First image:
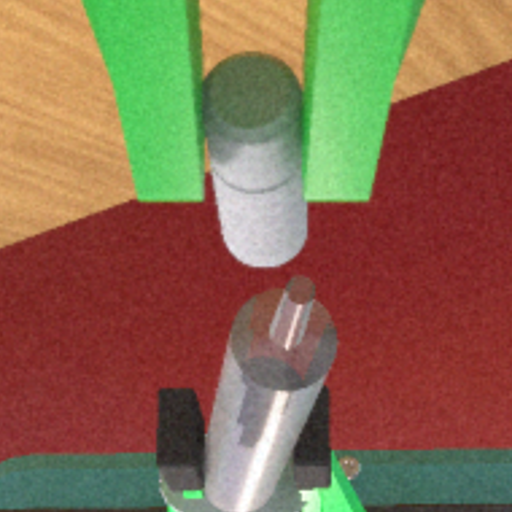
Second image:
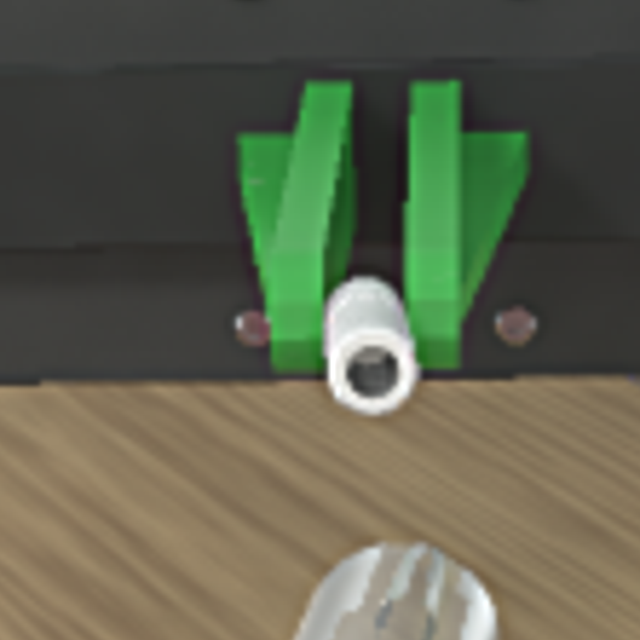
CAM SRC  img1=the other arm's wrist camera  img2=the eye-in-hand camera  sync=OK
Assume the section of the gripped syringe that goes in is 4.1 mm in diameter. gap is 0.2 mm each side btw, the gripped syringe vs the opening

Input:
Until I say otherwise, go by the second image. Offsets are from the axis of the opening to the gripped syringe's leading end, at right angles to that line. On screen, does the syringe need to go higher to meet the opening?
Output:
Yes
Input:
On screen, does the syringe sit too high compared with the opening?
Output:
No
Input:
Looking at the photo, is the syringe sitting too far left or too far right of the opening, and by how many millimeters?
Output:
Too far right, 2.6 mm
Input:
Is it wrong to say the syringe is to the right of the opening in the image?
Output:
No
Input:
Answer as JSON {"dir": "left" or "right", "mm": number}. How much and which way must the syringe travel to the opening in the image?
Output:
{"dir": "left", "mm": 2.6}
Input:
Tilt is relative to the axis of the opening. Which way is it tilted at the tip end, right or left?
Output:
right
